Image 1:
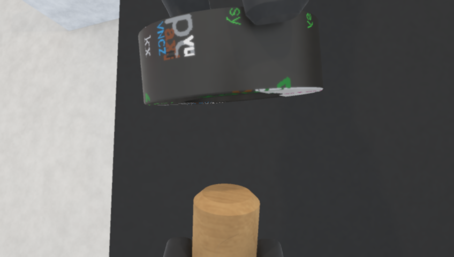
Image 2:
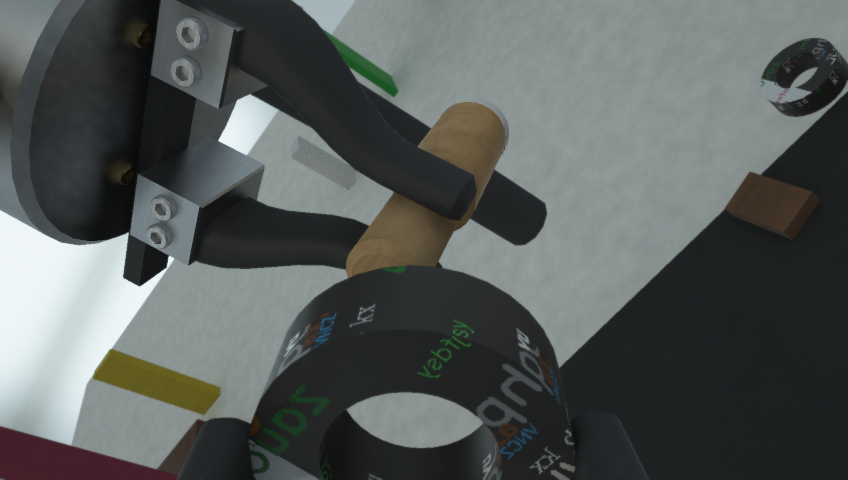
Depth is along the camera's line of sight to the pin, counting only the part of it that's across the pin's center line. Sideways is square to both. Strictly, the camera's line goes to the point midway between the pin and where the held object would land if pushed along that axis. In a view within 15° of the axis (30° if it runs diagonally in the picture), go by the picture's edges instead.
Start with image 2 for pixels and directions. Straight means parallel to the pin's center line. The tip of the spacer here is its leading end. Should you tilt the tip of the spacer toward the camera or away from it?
toward

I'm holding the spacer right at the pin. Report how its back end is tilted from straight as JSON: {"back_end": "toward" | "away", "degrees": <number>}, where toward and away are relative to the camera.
{"back_end": "toward", "degrees": 7.9}

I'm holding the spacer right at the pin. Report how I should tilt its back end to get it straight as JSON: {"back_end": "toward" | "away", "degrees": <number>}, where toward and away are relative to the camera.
{"back_end": "away", "degrees": 7.9}

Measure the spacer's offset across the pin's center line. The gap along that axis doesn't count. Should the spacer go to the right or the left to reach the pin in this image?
The left

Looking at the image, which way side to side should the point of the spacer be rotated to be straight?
Right

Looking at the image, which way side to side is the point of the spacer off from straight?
Left

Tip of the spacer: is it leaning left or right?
Left.
